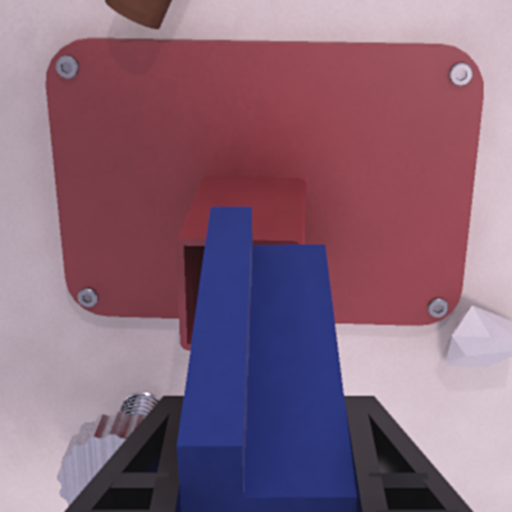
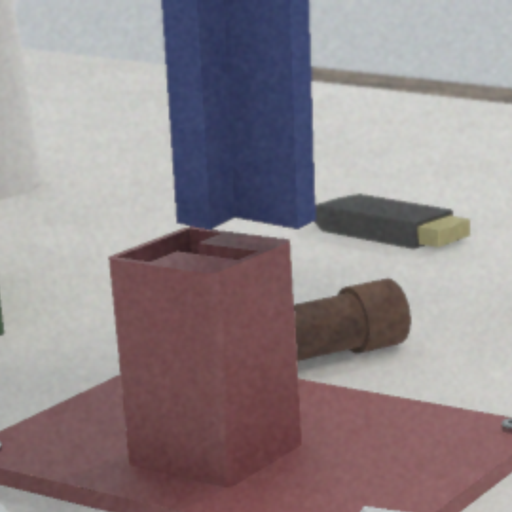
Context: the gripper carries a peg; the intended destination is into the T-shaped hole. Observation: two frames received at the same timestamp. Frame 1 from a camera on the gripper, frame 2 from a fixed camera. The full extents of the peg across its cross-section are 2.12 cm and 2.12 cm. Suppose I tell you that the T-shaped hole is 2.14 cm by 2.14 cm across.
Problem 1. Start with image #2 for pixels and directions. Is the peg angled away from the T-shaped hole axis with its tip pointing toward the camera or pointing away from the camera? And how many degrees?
away, 4°
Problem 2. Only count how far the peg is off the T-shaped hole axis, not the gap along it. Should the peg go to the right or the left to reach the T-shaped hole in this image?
The left
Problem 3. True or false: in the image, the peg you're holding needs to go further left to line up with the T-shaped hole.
True
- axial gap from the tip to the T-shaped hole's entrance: 4 mm
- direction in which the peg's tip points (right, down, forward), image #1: [0.00, -0.51, 0.86]
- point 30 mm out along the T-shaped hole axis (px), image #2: (187, 80)
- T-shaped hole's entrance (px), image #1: (239, 297)
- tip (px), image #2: (258, 216)
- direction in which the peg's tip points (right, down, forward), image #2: [0.01, 0.90, 0.44]
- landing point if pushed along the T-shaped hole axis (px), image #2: (259, 239)
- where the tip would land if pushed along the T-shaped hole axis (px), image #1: (270, 251)
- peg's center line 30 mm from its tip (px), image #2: (250, 50)
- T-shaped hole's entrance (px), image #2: (200, 248)
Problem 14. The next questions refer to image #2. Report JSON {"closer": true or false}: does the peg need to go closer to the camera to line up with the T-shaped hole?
{"closer": true}
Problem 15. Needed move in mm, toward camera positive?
4 mm
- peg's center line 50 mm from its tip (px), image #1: (268, 405)
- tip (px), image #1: (268, 259)
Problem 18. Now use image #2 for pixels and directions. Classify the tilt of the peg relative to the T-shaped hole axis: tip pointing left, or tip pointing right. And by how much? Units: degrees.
left, 1°
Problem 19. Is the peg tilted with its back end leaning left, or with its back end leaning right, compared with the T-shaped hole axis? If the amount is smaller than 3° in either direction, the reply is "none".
none
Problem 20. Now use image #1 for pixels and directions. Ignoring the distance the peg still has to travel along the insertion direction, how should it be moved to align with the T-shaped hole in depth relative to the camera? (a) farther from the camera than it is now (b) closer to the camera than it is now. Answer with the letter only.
a
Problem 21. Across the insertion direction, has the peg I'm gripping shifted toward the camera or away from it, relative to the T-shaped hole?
It has shifted toward the camera.
